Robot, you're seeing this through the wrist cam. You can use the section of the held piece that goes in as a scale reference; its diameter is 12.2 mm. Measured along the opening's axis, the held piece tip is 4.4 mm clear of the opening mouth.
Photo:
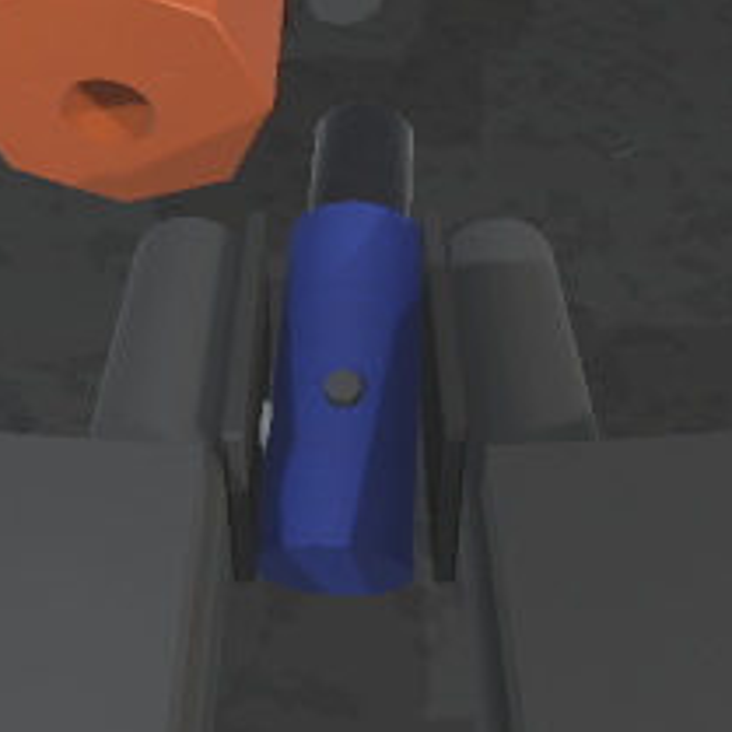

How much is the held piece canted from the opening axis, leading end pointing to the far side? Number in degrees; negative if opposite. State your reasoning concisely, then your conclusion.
If it were straight, the held piece would be seen about 49° from end-on
It's seen about 50° from end-on
Its rear end leans 50 - 49 = 1° to the far side, so its leading end points to the near side
=> -1
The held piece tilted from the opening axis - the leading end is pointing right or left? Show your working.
Leading end at (365, 131)
50 mm back along its center line: (337, 497)
If it were straight, that would be at (357, 496)
The difference has a component of 18.3 px left
At about 9.76 px/mm, that's 18.3 / 9.76 = 1.9 mm
Its rear end leans asin(1.9 / 50) = 2° that way, so its leading end points right
=> Right
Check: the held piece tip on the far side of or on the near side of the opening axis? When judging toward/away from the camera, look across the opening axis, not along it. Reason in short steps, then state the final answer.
Leading end at (365, 131), opening at (107, 112)
Gap along the axis ≈ 4.4 mm
Pushed straight in, it lands at (365, 105)
Its miss has a component of 41.4 px to the near side
Scale that way ≈ 4.99 px/mm
Offset = 41.4 / 4.99 = 8.3 mm
=> Near side
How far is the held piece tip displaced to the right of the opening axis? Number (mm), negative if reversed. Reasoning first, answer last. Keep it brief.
Leading end at (365, 131), opening at (107, 112)
Gap along the axis ≈ 4.4 mm
Pushed straight in, it lands at (365, 105)
Its miss has a component of 256.5 px right
Scale that way ≈ 7.61 px/mm
Offset = 256.5 / 7.61 = 33.7 mm
=> +33.7
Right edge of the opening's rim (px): (155, 119)
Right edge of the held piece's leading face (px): (410, 138)
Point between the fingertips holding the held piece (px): (343, 285)
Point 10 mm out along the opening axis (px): (94, 170)
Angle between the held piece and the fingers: 21°
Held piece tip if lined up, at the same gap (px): (101, 138)
